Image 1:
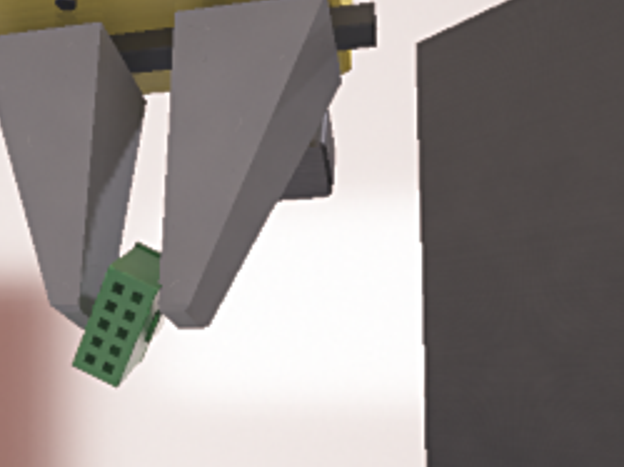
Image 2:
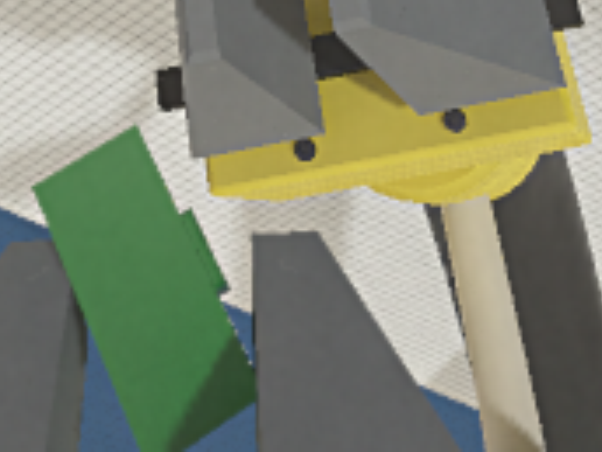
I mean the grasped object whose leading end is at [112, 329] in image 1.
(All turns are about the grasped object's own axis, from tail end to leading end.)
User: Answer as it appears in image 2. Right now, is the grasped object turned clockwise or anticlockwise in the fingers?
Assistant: anticlockwise
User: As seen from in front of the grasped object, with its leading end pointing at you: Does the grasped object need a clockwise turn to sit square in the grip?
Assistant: no
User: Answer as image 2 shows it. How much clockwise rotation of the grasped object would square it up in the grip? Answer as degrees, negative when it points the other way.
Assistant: 28
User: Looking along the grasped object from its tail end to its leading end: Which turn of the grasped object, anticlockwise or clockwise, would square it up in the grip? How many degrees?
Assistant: clockwise, 28 degrees
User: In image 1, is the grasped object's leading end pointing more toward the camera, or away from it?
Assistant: toward
